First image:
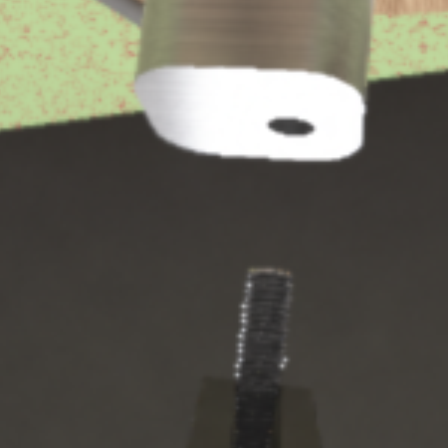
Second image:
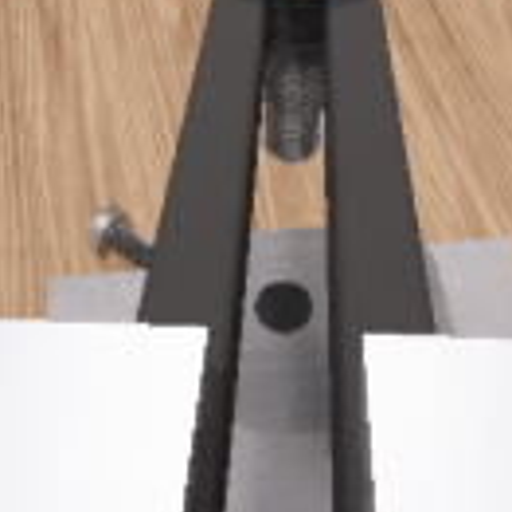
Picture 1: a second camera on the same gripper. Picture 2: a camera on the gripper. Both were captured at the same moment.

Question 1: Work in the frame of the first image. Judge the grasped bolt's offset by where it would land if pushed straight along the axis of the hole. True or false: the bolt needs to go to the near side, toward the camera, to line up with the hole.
True
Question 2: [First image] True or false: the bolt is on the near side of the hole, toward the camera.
False
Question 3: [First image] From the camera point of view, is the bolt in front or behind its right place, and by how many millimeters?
Behind, 12 mm
